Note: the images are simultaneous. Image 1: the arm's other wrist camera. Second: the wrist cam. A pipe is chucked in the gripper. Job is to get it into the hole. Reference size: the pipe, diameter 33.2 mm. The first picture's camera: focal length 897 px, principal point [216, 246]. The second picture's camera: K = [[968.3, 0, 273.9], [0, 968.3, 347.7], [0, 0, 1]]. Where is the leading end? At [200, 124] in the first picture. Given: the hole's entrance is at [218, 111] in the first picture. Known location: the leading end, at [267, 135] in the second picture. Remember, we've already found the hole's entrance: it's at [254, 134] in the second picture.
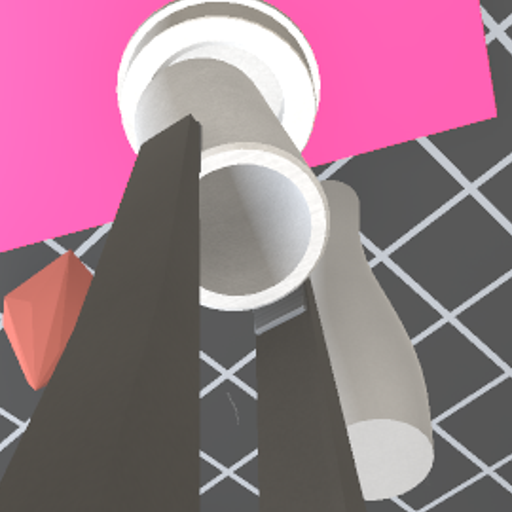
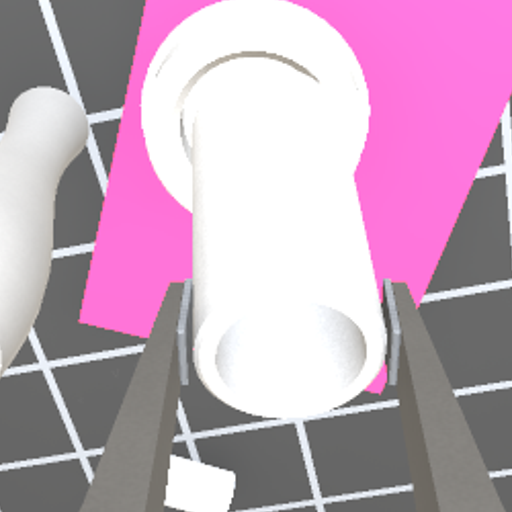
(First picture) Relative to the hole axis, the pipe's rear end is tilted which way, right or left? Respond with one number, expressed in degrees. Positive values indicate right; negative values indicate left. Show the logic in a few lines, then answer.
Leading end at [200, 124]
50 mm back along its center line: [227, 195]
If it were straight, that would be at [196, 232]
The difference has a component of 29.9 px right
At about 4.97 px/mm, that's 29.9 / 4.97 = 6.0 mm
Its rear end leans asin(6.0 / 50) = 7° that way, so its leading end points left
So: 7
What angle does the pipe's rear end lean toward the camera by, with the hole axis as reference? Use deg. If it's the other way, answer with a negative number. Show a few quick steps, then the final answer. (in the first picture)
If it were straight, the pipe would be seen about 26° from end-on
It's seen about 17° from end-on
Its rear end leans 26 - 17 = 9° toward the camera, so its leading end points away from the camera
So: 9
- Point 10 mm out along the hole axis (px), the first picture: [218, 128]
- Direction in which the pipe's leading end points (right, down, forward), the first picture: [-0.12, -0.41, 0.91]
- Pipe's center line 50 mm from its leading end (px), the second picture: [283, 284]
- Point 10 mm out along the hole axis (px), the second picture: [253, 151]
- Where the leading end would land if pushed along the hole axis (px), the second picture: [267, 121]
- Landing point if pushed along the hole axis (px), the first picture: [201, 108]
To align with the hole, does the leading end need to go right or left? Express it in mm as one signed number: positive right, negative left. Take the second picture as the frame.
-3.0
